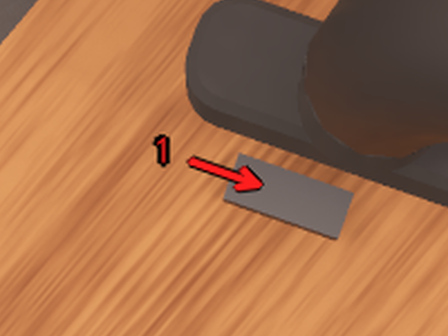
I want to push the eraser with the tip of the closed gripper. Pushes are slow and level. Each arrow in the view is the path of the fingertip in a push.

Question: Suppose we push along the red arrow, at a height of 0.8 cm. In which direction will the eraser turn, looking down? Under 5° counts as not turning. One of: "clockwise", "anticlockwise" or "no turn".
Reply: no turn
